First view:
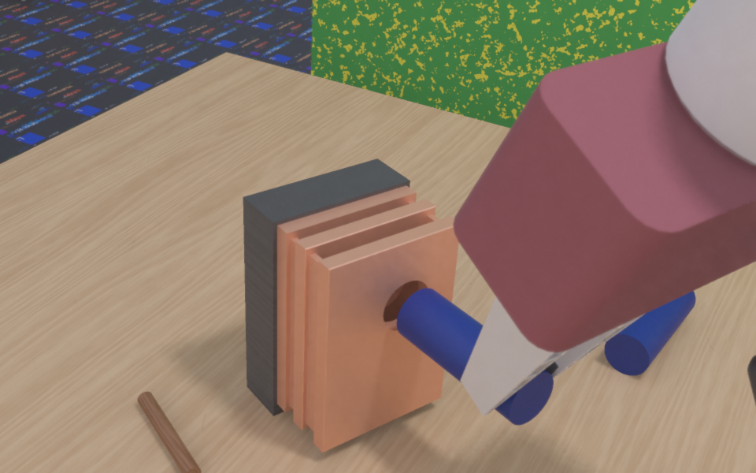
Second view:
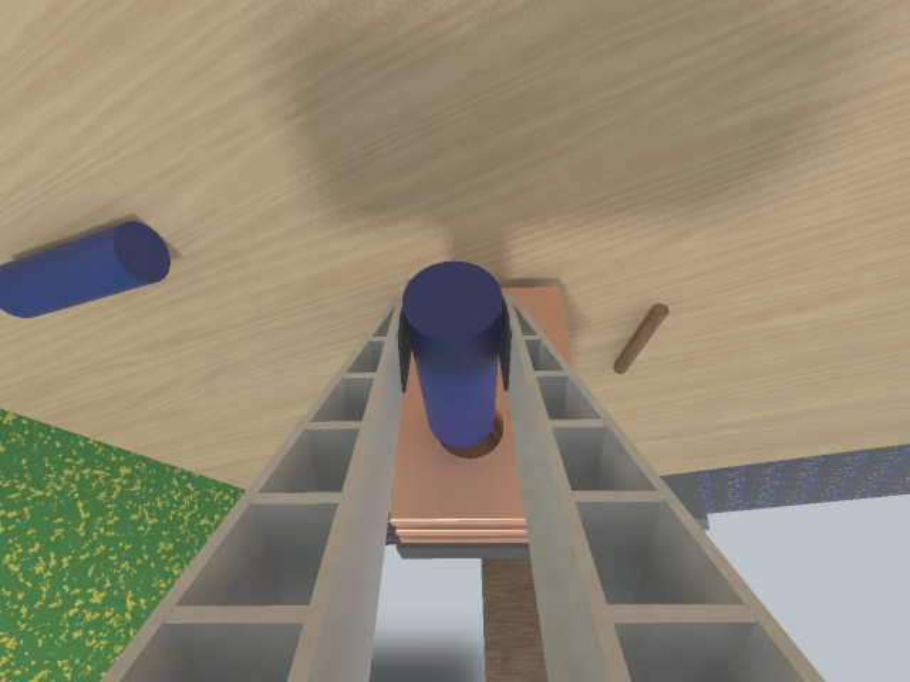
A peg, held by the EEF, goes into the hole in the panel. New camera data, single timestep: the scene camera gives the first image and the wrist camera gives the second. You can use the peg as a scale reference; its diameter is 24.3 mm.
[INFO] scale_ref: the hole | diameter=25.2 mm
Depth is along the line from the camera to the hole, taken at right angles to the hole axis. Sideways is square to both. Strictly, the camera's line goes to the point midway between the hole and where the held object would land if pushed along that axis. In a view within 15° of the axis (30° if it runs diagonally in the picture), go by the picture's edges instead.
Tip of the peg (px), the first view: (418, 312)
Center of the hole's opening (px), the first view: (406, 305)
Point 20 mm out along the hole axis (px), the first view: (435, 329)
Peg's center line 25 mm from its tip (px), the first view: (456, 341)
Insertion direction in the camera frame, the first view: [-0.59, -0.45, 0.67]
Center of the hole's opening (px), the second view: (469, 425)
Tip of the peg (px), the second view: (460, 415)
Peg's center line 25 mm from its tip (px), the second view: (458, 382)
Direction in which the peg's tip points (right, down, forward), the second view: [0.06, 0.54, 0.84]
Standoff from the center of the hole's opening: 4.5 mm
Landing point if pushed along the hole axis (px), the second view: (460, 420)
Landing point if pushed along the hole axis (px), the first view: (411, 307)
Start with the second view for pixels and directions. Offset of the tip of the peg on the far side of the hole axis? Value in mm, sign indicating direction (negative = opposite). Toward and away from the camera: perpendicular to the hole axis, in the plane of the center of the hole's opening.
1.9
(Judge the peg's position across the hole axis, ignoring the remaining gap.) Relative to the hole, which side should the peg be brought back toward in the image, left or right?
Right
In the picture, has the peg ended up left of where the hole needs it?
Yes
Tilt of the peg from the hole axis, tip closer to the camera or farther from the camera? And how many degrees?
0.1 deg farther
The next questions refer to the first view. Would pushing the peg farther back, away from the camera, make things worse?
Yes
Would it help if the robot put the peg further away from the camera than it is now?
No
